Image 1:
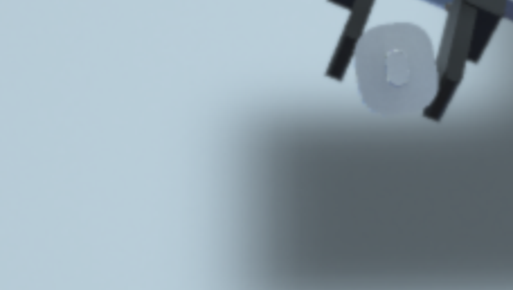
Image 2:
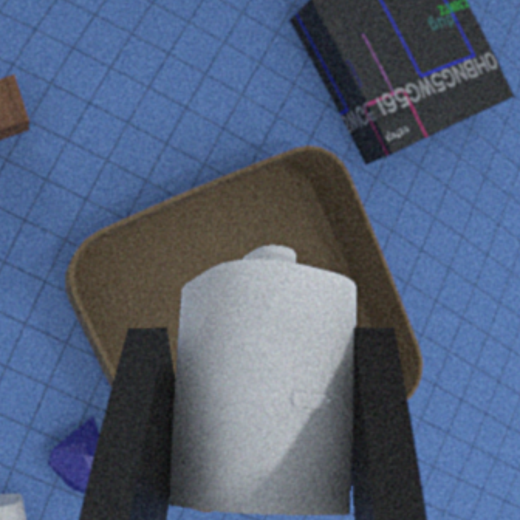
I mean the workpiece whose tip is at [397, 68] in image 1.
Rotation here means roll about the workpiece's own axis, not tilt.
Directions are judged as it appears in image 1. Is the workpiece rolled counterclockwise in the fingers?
Yes
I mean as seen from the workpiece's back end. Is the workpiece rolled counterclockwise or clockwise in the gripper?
Clockwise
